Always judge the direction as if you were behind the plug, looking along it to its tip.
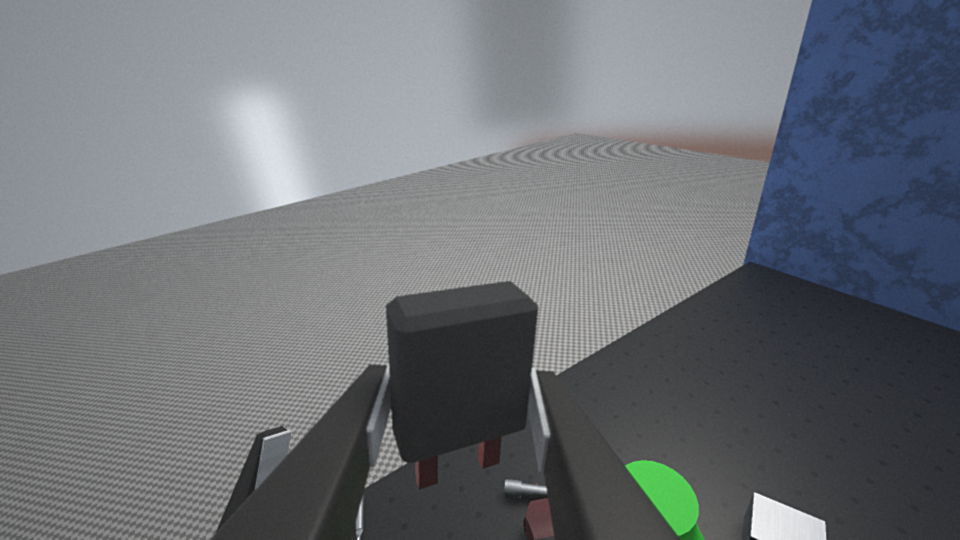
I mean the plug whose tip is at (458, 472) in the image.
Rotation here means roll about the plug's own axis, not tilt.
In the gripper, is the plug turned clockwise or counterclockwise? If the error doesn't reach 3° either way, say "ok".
Counterclockwise
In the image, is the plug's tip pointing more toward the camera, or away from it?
Away
